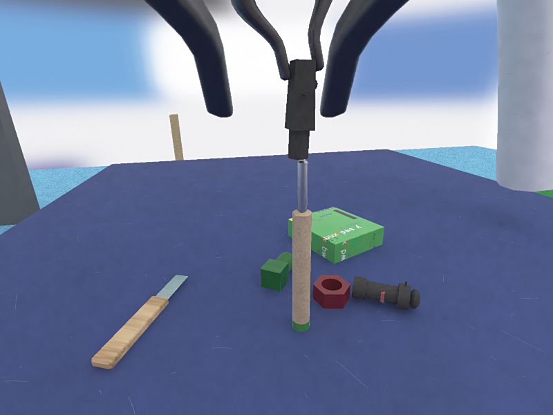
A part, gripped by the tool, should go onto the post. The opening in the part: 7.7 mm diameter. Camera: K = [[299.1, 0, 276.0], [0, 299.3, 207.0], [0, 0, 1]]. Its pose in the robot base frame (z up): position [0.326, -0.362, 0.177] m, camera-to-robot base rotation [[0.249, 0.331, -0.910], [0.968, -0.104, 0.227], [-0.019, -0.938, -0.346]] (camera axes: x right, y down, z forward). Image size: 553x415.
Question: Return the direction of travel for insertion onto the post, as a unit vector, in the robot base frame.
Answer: [0.00, 0.00, -1.00]

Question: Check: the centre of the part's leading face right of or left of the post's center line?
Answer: left

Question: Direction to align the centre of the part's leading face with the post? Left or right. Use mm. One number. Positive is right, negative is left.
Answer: +3.3

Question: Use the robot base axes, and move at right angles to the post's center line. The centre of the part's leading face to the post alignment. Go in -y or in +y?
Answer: +y

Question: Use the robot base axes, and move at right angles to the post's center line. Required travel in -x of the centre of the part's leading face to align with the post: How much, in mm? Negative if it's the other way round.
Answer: -0.8

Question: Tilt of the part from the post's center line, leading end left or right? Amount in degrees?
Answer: 2° left

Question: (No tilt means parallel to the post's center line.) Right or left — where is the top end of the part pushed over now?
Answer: It is pushed over to the right.

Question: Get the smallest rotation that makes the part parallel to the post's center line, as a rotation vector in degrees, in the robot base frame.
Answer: [2, -1, 0]

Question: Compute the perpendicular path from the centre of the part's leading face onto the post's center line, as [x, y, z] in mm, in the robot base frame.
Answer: [0.8, 3.3, 0.0]

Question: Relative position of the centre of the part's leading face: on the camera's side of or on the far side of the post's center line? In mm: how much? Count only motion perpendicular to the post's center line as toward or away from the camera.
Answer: Can't tell exactly from this view: probably between 12.0 mm to the camera's side and 4.0 mm to the far side. A closer look or another angle would help.

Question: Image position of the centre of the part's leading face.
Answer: [298, 157]

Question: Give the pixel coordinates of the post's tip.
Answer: [302, 159]

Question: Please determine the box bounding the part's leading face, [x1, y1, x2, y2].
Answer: [288, 155, 308, 159]

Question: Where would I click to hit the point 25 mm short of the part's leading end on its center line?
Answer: [299, 121]

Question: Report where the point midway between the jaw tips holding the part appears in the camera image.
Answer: [303, 75]

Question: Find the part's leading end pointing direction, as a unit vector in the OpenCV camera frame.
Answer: [-0.02, 0.93, 0.36]

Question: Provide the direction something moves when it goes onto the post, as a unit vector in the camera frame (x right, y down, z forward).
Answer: [0.02, 0.94, 0.35]

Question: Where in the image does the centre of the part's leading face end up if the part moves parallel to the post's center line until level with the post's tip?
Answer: [298, 160]

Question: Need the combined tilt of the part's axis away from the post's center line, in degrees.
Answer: 2
